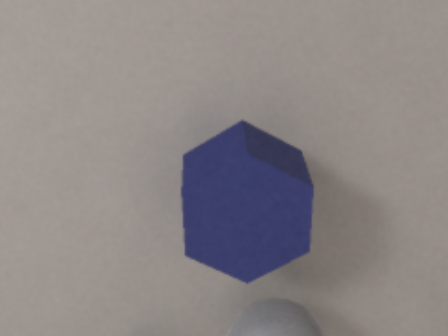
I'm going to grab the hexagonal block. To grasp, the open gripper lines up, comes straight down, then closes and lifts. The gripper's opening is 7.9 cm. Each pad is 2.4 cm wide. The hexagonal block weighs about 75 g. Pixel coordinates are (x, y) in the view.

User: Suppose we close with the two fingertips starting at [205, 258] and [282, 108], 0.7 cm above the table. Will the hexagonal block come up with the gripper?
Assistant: Yes.
